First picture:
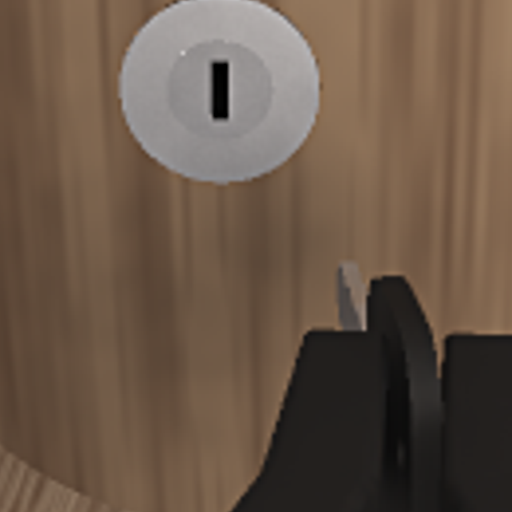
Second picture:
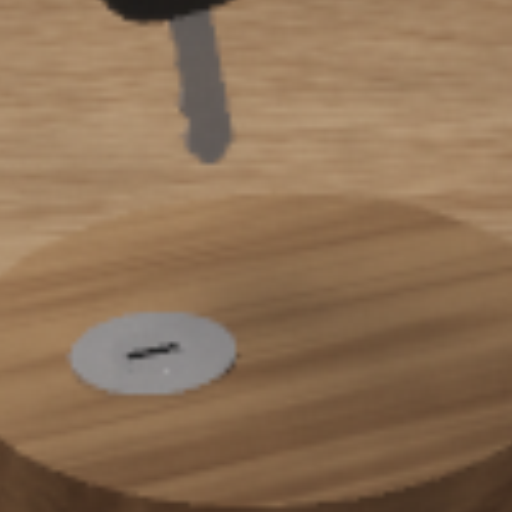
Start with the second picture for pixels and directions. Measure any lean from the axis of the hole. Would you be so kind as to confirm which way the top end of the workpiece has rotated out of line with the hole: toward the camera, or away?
Away
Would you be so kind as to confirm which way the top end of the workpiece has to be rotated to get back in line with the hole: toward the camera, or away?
Toward
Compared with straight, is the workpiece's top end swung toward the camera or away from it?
The top end is swung away from the camera.
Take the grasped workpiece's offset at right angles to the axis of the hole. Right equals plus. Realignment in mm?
-11.2 mm
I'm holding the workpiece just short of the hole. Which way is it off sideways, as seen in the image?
Right.
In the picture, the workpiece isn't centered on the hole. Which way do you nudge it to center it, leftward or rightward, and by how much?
Leftward, 11.2 mm
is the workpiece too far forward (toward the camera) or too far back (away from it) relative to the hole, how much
too far back, 20.4 mm
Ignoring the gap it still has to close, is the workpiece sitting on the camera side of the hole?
No
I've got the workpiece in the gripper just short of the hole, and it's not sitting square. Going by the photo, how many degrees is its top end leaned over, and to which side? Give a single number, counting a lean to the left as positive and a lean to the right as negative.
7°
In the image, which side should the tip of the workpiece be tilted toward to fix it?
Left
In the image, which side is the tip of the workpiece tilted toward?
Right
